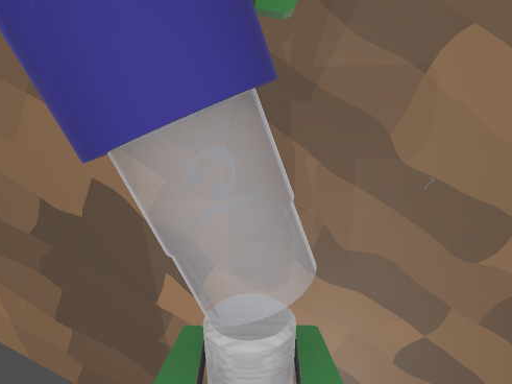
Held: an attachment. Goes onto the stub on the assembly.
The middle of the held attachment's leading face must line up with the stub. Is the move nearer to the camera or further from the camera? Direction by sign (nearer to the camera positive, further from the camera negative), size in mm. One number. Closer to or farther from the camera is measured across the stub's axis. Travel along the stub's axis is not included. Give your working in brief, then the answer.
Leading end at (258, 284), stub at (249, 314)
Gap along the axis ≈ 11.4 mm
Pushed straight on, it lands at (258, 323)
Its miss has a component of 9.3 px nearer to the camera
Scale that way ≈ 2.33 px/mm
Offset = 9.3 / 2.33 = 4.0 mm
Answer: -4.0
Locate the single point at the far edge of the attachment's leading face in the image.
(257, 257)
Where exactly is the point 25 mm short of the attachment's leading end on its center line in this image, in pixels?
(213, 187)
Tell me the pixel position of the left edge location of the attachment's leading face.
(204, 303)
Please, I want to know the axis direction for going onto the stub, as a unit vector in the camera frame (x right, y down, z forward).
[0.00, 0.91, 0.41]
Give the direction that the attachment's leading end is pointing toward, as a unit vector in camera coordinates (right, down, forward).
[0.37, 0.84, 0.40]
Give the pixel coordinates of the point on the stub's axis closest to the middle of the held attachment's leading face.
(249, 276)
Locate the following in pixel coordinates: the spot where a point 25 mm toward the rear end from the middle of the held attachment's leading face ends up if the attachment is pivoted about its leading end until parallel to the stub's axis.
(258, 178)
